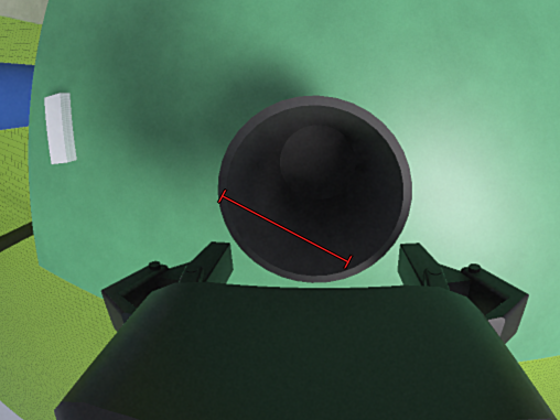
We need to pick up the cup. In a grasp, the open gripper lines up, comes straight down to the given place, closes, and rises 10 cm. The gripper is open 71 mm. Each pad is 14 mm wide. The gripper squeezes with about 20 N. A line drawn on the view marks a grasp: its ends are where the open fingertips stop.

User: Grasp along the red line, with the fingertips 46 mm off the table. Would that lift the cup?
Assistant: No
